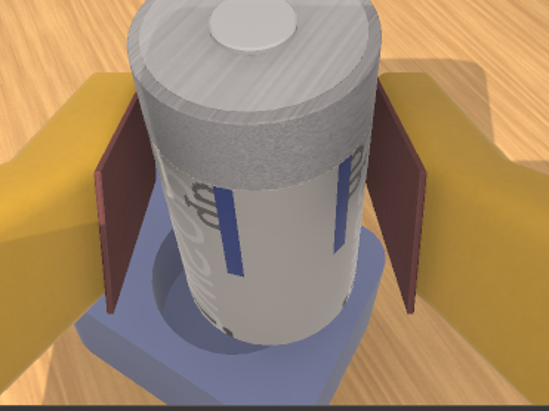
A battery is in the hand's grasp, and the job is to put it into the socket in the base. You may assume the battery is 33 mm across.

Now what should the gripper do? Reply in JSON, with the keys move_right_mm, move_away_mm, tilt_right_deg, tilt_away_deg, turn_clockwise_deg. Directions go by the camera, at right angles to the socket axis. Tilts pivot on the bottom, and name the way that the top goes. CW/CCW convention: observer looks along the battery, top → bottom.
{"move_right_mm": -7.2, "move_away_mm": 2.0, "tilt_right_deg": 3, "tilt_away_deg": 0, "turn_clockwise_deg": 0}
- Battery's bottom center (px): (270,261)
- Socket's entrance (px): (235,270)
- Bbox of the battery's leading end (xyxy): [187, 192, 355, 345]
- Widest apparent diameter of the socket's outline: 166 px
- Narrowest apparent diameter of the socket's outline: 153 px
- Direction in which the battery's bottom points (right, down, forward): [0.05, 0.71, 0.70]
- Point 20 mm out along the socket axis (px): (232,217)
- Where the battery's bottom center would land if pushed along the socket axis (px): (270,278)
